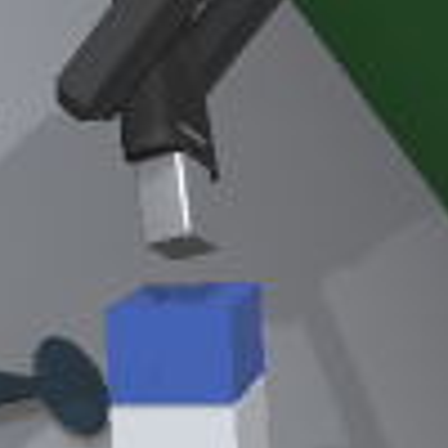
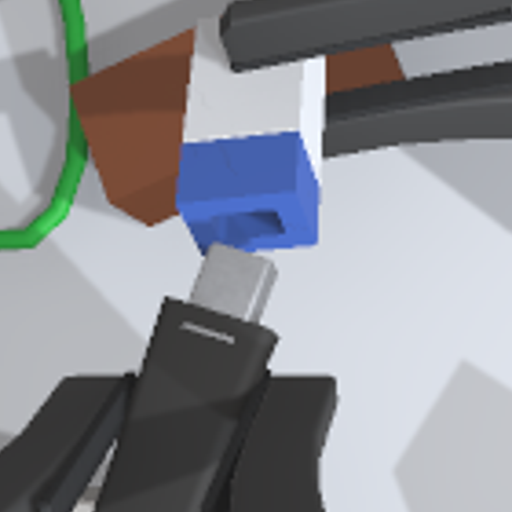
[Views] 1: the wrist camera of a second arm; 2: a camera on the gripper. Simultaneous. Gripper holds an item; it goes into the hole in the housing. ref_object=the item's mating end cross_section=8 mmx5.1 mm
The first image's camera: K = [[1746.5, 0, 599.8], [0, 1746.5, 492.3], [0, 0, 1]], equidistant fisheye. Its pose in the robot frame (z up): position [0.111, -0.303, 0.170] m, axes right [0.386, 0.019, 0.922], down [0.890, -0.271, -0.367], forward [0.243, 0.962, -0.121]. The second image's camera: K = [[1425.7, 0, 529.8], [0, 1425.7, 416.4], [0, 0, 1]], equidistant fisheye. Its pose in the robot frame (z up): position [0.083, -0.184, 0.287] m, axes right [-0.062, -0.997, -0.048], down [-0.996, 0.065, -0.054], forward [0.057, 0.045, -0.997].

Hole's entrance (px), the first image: (184, 295)
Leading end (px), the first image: (182, 247)
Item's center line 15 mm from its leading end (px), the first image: (163, 99)
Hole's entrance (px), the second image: (247, 225)
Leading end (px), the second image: (245, 257)
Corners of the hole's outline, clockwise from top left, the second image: (207, 215), (275, 208), (286, 234), (220, 240)
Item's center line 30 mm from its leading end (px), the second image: (155, 493)
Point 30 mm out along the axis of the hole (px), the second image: (232, 451)
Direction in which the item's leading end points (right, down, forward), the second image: [0.31, -0.93, 0.22]
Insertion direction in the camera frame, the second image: [-0.04, -0.90, 0.44]
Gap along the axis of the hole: 4.6 mm
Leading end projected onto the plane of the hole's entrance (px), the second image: (247, 225)
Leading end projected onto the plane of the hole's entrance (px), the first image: (184, 295)
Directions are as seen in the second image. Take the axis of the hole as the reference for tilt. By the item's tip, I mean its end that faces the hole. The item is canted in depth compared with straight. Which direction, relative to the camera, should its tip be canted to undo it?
Away from the camera
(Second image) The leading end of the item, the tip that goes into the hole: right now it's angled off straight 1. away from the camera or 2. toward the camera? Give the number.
2
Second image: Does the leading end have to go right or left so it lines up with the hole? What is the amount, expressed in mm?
0.0 mm
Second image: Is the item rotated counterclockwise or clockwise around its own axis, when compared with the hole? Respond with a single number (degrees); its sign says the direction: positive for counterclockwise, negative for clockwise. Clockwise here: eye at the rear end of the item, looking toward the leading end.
-7
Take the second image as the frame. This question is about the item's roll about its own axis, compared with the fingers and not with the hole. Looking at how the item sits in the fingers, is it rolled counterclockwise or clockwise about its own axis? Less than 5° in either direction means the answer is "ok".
ok
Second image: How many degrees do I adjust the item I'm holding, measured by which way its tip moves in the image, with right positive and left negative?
-17°
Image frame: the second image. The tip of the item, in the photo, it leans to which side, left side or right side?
right
